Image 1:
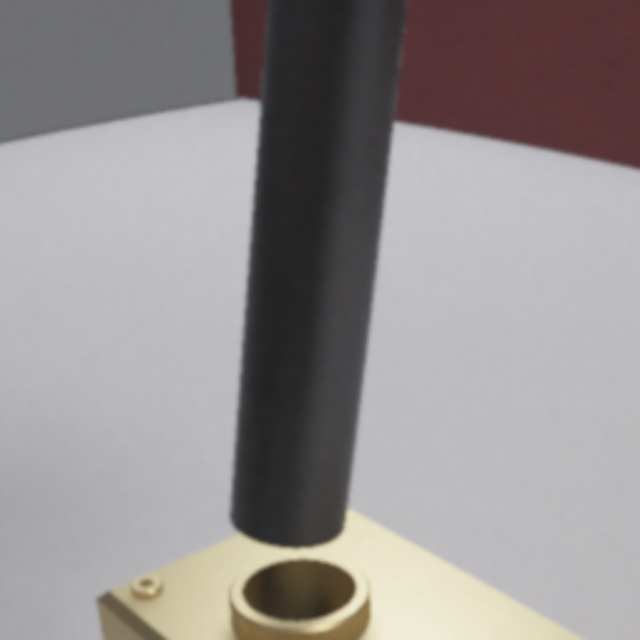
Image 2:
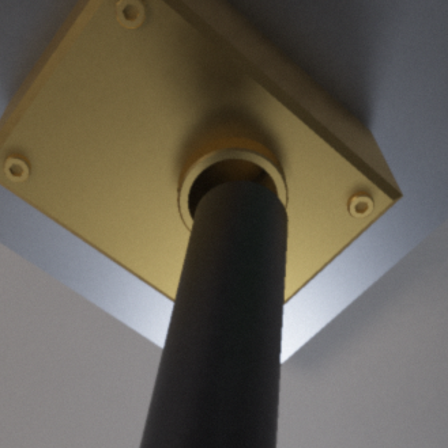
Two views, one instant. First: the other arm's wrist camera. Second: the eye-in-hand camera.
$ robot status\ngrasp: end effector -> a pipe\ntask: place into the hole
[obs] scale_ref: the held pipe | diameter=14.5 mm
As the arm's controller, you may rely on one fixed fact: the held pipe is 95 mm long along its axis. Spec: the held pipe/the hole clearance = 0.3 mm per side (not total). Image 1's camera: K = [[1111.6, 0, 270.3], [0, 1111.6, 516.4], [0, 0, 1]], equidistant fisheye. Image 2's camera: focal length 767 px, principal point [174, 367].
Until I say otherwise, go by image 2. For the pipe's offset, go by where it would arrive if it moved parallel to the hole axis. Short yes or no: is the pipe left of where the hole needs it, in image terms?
No
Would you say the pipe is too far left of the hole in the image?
No
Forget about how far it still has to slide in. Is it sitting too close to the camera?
Yes
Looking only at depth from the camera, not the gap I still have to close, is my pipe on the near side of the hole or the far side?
It's on the near side.
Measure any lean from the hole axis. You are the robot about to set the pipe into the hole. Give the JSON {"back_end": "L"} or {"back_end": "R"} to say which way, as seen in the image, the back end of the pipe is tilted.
{"back_end": "L"}
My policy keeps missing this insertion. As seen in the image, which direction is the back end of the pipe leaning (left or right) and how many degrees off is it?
Left, 8 degrees
